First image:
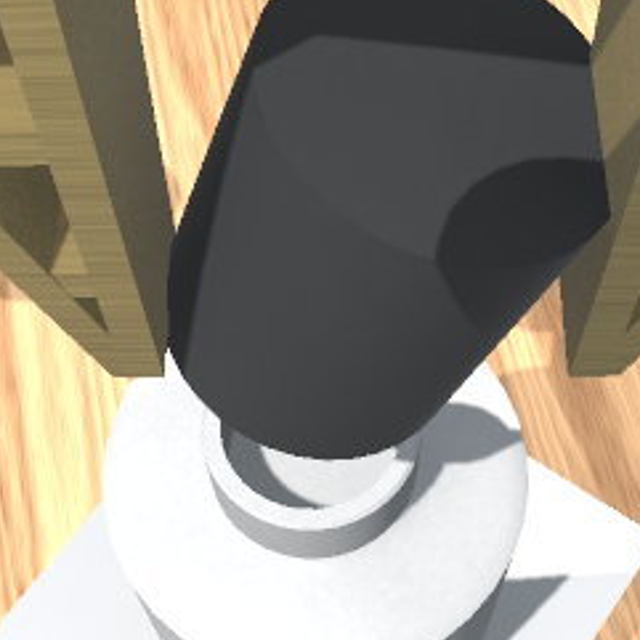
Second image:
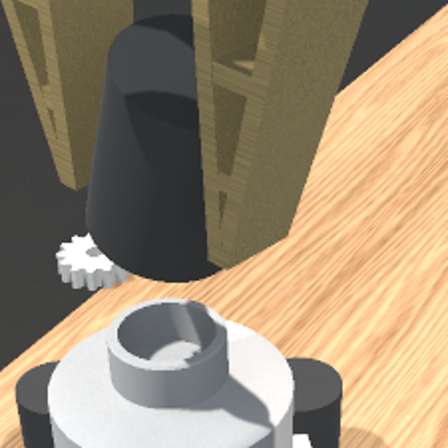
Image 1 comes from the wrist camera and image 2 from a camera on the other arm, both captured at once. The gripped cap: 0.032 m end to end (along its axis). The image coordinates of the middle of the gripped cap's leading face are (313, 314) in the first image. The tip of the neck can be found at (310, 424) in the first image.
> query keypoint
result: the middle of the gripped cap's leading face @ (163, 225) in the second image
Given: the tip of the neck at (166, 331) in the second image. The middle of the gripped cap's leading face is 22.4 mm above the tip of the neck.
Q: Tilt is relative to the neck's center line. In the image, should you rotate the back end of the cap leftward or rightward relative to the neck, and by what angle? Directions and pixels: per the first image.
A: Leftward, 17.8°
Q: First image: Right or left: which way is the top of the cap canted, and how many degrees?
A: Right, 17.8 degrees
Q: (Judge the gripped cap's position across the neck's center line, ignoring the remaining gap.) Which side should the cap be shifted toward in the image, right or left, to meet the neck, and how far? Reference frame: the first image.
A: Left, 0.9 mm
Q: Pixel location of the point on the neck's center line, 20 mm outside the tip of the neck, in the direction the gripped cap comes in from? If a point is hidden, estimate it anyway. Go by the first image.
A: (304, 329)
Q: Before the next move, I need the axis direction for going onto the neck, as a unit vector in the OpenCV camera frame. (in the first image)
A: [-0.01, 0.49, 0.87]
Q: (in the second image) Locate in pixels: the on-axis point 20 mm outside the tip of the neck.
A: (160, 236)
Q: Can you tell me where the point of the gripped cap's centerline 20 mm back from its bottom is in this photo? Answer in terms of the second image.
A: (183, 133)
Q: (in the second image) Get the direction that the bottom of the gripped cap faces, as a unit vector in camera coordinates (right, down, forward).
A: [-0.19, 0.55, 0.81]
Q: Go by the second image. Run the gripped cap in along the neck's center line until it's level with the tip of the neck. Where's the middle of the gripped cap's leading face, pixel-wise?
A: (170, 332)
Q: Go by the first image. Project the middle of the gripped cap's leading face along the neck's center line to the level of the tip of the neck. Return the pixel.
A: (319, 422)
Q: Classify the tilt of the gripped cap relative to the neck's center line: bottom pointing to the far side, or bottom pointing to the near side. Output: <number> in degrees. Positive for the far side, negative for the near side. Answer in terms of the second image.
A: +13.6
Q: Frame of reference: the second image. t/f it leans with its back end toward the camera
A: true
